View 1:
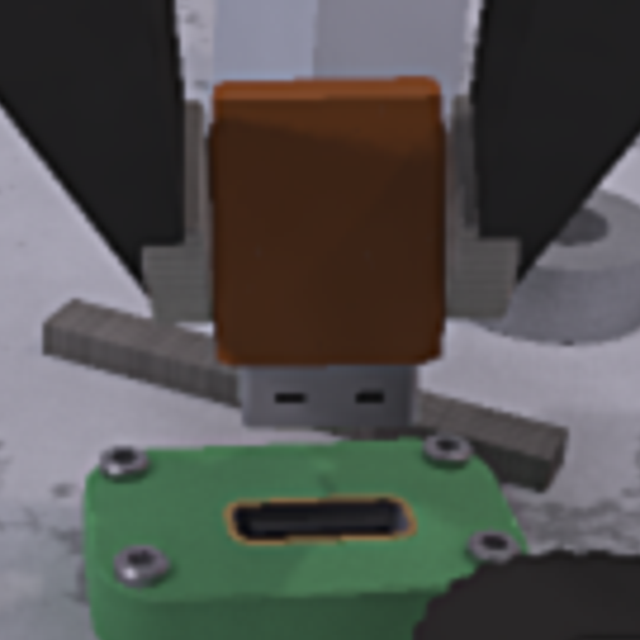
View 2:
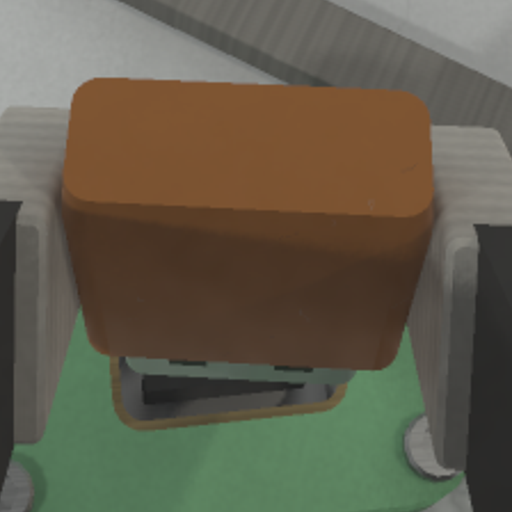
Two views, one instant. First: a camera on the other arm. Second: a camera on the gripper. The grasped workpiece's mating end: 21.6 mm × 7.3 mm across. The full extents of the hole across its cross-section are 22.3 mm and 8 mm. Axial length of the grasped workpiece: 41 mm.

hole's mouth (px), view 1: [320, 519]
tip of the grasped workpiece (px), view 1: [329, 416]
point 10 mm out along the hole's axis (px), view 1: [326, 452]
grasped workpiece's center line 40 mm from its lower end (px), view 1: [325, 97]
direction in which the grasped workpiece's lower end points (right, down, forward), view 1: [0.03, 0.94, 0.33]
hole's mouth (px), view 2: [228, 370]
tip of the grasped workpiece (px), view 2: [241, 340]
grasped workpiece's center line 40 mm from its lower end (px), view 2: [247, 151]
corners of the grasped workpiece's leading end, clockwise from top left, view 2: [130, 296], [356, 308], [357, 387], [123, 373]
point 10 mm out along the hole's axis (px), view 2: [236, 350]
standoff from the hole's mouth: 15.2 mm
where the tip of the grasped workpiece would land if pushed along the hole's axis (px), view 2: [228, 372]
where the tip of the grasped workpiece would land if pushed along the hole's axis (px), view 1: [320, 520]
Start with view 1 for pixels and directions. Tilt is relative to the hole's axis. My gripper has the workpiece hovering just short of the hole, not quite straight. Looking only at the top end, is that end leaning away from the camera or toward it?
Away from the camera.
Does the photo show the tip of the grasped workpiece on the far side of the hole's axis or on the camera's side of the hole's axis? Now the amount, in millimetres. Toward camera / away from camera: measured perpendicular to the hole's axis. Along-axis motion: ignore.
camera's side, 0.2 mm
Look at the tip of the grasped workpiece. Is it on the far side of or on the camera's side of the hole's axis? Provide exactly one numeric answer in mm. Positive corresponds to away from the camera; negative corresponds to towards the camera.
-0.2
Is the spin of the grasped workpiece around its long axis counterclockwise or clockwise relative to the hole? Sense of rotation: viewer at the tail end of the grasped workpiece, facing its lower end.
clockwise
